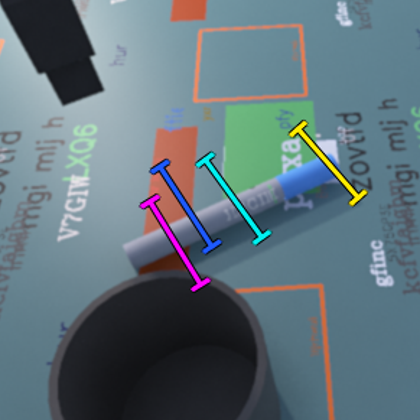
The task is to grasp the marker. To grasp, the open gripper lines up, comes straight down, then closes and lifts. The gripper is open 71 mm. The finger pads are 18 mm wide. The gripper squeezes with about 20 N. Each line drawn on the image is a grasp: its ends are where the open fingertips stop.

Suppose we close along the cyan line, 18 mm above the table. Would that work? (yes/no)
no
